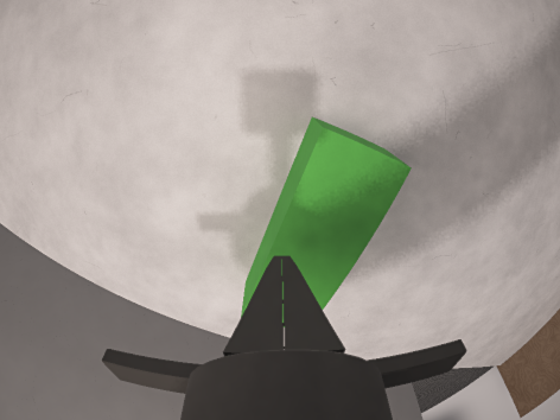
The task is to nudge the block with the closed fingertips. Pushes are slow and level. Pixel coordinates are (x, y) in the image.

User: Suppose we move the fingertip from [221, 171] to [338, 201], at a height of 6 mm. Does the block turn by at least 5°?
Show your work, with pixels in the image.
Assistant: In the image, it goes mostly right.
The center of mass is at [310, 239]. Projected to the push's height, it's at [308, 227].
The push's line passes above the center of mass.
Pushing right, above the center of mass, turns it clockwise.
Answer: Yes.
